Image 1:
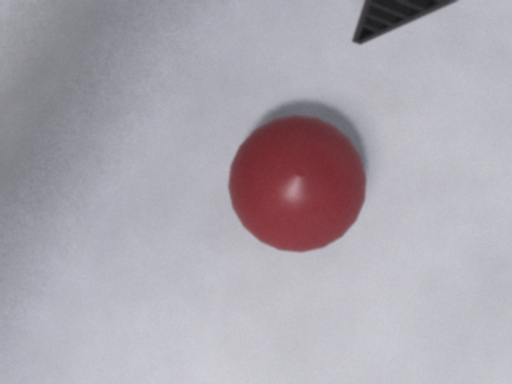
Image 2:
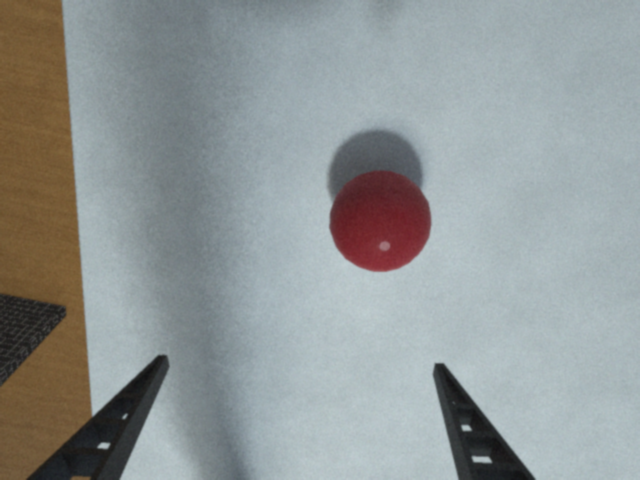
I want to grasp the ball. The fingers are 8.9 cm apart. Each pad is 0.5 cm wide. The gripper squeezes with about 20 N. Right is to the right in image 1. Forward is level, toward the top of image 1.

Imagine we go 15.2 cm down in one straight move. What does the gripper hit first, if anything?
The ball
